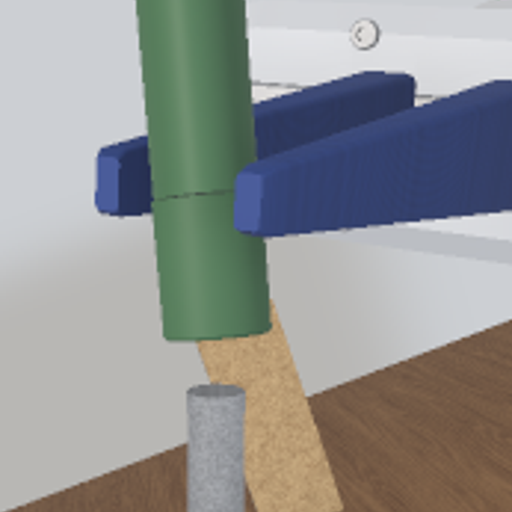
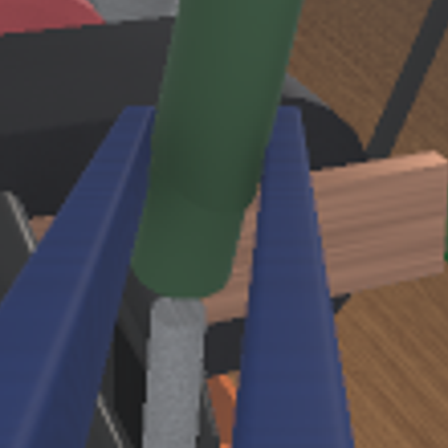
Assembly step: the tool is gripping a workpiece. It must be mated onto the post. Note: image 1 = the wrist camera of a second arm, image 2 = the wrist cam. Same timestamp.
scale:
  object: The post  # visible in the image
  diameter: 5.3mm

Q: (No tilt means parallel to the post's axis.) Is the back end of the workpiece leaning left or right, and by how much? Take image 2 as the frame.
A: Right, 7°
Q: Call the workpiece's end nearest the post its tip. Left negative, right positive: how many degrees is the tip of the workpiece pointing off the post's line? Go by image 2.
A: -7°
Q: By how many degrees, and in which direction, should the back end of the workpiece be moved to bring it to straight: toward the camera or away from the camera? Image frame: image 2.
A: 4°, away from the camera
